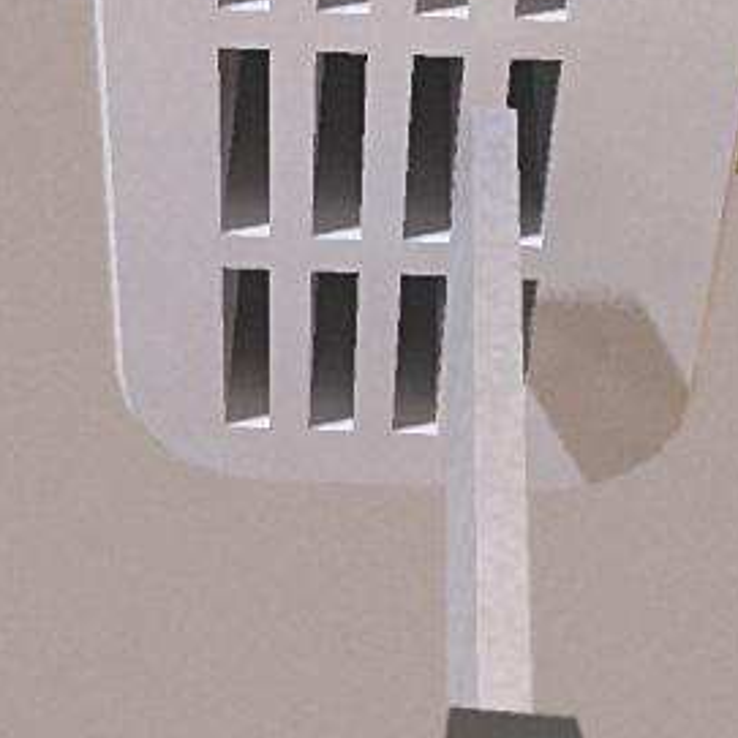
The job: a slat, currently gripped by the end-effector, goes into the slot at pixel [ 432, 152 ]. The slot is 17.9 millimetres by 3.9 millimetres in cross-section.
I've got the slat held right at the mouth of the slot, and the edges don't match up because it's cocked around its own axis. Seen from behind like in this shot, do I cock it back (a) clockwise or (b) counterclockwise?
b
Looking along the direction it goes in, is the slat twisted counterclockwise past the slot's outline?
No.
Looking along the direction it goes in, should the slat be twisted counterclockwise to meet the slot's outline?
Yes.
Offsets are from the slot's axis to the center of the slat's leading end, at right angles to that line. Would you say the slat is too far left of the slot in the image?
No
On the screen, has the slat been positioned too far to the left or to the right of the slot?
It has been positioned too far to the right.
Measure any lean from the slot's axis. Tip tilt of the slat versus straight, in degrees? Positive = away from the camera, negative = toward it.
-11°
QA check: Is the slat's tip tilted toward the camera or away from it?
The tip is tilted 11° toward the camera.
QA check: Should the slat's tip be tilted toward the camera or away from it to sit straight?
The tip should be tilted 11° away from the camera.
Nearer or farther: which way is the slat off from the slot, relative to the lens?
Farther
